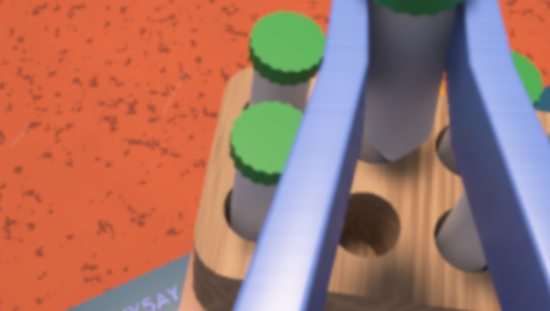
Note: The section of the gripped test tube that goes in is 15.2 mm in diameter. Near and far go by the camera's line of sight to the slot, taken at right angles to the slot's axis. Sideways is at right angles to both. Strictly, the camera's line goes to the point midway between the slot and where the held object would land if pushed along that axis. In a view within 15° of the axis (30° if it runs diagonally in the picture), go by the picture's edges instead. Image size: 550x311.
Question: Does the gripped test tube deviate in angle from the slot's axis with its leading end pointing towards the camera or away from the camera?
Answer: Away
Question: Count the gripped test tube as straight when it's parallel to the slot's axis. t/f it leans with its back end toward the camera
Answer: true
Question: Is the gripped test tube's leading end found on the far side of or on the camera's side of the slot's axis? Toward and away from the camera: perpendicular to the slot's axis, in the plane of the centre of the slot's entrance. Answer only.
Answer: Camera's side
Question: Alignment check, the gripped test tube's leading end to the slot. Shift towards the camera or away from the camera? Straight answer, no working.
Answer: Away
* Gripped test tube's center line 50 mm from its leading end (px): x=411, y=3
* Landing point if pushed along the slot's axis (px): x=357, y=235
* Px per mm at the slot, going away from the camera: 3.4
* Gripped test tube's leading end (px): x=392, y=153
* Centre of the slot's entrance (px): x=365, y=224
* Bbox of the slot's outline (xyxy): [330, 191, 400, 258]
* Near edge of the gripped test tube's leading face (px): x=389, y=160
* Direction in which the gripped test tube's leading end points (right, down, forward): [-0.03, 0.58, 0.81]
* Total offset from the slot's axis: 4 mm
